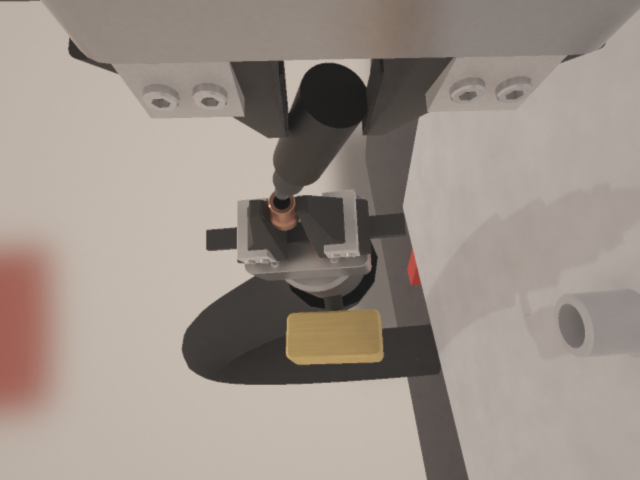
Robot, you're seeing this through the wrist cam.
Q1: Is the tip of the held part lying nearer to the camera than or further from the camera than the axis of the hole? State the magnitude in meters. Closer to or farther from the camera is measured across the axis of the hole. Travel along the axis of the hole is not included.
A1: further, 0.001 m

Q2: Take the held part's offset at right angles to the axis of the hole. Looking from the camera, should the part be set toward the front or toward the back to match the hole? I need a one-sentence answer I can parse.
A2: It should be set toward the front.

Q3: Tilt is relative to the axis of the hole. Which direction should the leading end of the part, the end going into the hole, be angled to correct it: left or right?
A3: right

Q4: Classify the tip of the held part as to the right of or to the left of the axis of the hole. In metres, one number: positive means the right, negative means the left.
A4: 0.001

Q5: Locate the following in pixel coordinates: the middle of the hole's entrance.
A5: [281, 201]

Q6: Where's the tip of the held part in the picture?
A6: [282, 192]

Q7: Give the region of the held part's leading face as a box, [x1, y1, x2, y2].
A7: [274, 184, 289, 199]

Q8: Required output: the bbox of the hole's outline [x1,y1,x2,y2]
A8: [273, 193, 290, 209]

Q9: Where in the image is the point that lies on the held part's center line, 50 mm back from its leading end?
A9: [312, 137]

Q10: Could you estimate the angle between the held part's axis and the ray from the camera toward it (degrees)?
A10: 22 degrees

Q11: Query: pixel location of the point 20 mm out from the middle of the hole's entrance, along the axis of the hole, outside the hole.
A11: [278, 185]

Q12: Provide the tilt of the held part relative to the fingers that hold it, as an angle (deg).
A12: 14 degrees

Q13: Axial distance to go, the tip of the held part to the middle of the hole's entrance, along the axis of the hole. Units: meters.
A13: 0.008 m

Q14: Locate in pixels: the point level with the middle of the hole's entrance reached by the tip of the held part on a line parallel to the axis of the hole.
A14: [283, 198]

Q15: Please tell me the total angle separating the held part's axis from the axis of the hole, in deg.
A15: 14 degrees
